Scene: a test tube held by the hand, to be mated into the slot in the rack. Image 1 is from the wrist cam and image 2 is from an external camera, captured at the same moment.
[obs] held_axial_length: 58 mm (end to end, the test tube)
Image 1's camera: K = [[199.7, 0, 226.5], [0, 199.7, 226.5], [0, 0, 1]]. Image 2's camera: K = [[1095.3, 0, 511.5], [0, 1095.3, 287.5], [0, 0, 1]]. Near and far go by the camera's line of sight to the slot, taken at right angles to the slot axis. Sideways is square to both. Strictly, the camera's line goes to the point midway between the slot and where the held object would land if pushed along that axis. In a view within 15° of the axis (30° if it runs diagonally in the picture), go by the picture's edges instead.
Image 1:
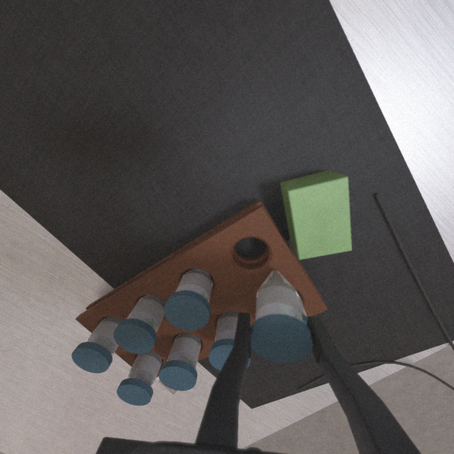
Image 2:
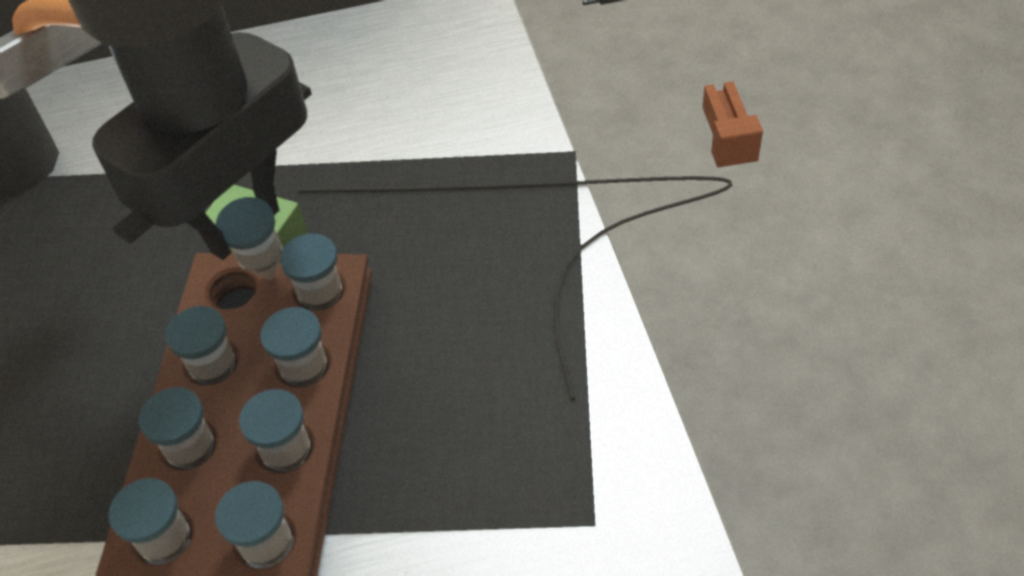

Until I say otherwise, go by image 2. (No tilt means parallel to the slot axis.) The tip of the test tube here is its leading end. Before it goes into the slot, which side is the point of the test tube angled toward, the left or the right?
It's angled toward the right.
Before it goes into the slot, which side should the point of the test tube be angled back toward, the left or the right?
It should be angled back toward the left.
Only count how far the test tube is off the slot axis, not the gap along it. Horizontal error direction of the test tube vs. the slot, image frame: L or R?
R
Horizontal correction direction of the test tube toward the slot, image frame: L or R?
L
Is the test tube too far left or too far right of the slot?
right
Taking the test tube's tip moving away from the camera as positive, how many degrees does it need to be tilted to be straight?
-5.8°
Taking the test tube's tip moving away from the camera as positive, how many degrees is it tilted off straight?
5.8°
